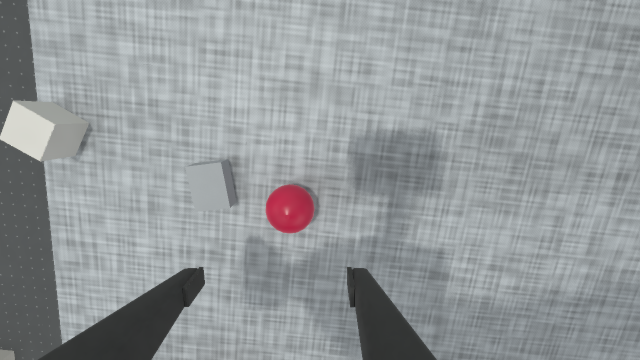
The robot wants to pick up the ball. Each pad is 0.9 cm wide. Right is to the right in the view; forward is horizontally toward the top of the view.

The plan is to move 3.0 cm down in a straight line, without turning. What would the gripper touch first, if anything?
Nothing
